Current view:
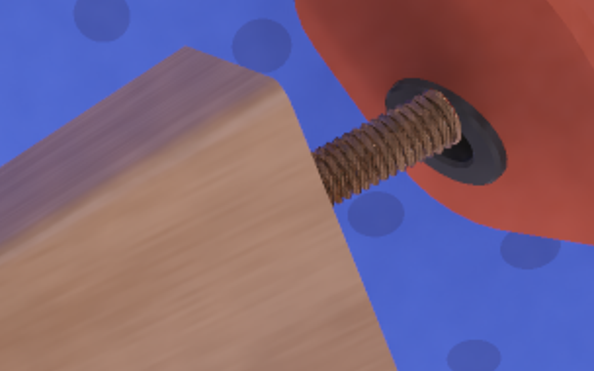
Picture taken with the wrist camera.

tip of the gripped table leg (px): [444, 115]
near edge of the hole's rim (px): [450, 125]
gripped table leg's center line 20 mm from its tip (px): [256, 213]
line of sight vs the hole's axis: 64°
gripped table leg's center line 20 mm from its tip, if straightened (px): [302, 264]
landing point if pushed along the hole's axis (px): [455, 104]

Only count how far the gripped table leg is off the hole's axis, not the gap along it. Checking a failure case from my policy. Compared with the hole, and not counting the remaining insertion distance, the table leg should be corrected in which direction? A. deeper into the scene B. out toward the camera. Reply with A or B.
A

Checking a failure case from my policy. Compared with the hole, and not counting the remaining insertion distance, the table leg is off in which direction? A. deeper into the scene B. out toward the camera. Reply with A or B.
B

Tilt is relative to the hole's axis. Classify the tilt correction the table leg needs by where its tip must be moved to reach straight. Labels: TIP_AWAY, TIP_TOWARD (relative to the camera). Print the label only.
TIP_AWAY
